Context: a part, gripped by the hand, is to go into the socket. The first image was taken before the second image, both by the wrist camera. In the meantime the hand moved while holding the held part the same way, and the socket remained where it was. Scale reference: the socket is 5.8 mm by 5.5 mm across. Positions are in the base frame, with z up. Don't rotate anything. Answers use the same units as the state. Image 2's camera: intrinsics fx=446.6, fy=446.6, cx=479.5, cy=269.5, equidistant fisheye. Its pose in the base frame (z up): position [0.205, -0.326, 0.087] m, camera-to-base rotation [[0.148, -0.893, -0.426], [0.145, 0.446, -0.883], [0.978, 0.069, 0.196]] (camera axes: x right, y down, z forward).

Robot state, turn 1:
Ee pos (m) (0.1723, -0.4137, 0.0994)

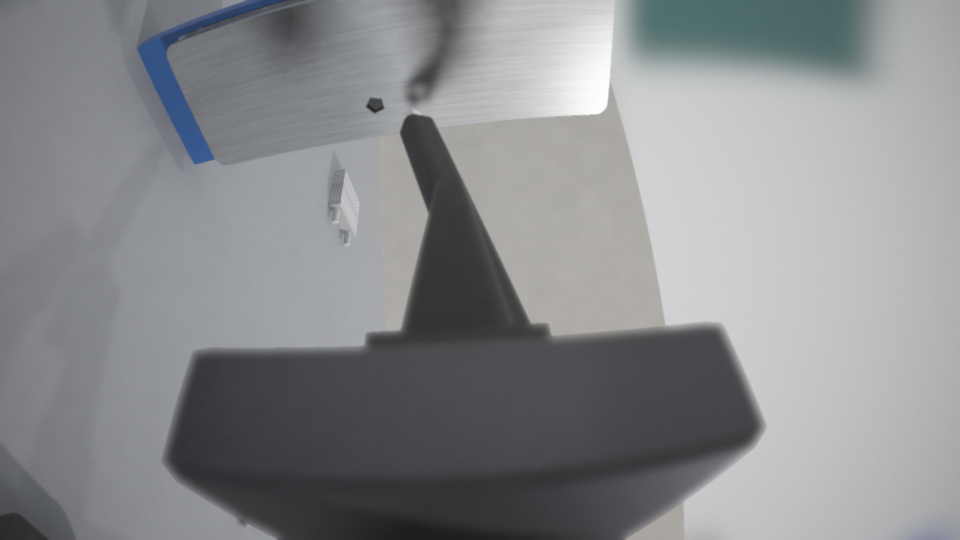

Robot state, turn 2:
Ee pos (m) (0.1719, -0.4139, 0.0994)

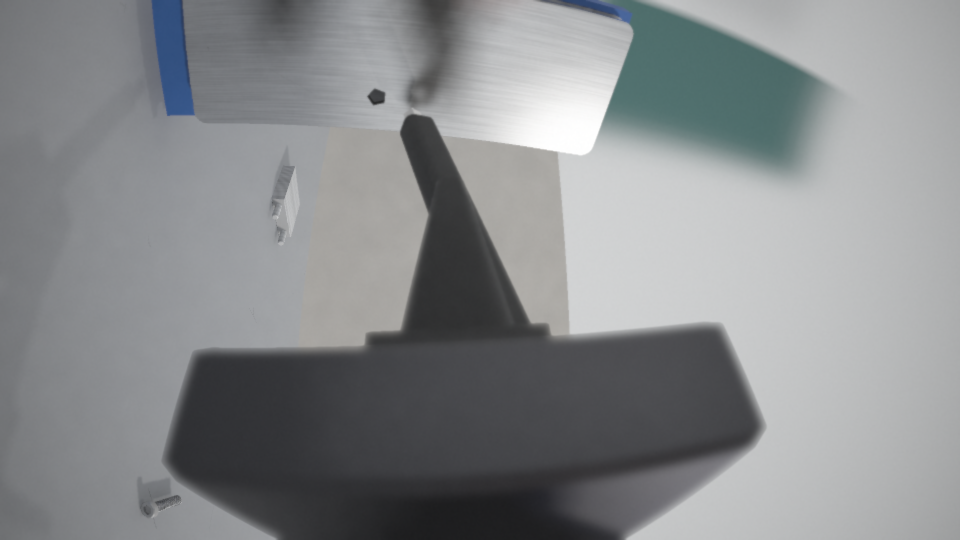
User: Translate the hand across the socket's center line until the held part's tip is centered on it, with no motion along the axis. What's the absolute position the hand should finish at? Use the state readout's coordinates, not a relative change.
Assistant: (0.1744, -0.4130, 0.0885)
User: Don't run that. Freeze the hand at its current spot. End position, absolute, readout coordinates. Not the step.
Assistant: (0.1719, -0.4139, 0.0994)
